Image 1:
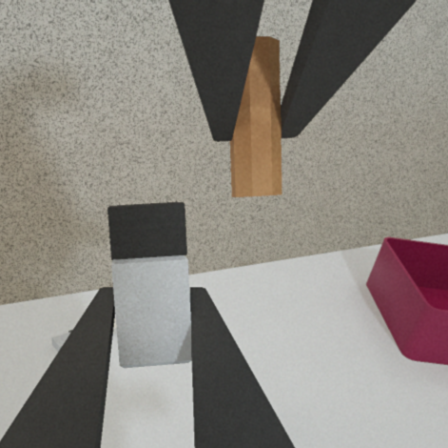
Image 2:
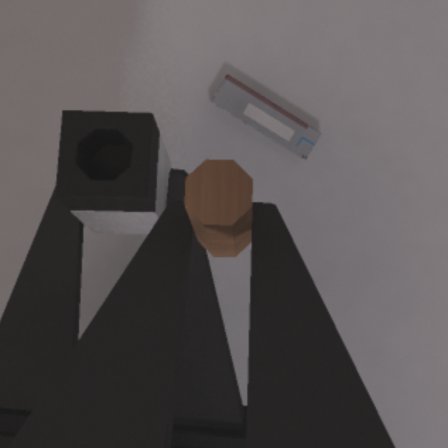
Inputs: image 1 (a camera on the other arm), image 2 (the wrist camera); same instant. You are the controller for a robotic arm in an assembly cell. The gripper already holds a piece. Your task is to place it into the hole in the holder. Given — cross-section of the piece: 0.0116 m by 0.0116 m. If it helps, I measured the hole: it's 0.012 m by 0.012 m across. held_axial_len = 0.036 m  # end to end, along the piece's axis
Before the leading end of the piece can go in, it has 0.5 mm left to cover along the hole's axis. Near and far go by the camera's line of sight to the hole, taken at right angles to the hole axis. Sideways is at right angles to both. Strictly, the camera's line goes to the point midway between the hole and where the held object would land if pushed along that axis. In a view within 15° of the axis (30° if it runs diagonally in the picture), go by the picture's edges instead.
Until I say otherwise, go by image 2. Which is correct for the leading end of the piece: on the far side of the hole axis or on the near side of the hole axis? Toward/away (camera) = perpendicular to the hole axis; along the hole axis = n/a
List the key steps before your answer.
Image 2: tip at x=225, y=230, hole at x=104, y=153
Image 1: tip at x=256, y=196, hole at x=145, y=203
Let g be the gap along the axis, d the offset away from image 2's camera, and s the offset to the right in image 2
s ≈ 16.9 mm
In image 2 it looks -27.7 mm out along the axis: 0.34 g + 0.93 d - 0.14 s = -27.7
In image 1 it looks 0.3 mm out along the axis: 1.0 g + 0.01 d = 0.3
Solving: g = 0.6 mm, d = -27.5 mm
=> Near side
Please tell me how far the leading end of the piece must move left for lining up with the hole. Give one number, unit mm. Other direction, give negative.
+16.9
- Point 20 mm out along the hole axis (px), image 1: x=140, y=129
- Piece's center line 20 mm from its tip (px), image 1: x=254, y=112
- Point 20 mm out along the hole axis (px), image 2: x=85, y=124
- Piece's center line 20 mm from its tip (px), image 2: x=222, y=211
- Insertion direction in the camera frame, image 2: [-0.06, 0.23, 0.97]
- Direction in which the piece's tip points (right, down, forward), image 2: [-0.06, 0.23, 0.97]
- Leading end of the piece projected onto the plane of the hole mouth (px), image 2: x=225, y=231
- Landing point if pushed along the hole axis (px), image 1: x=256, y=198
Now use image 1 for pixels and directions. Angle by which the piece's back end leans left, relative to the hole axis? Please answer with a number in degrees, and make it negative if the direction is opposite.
0
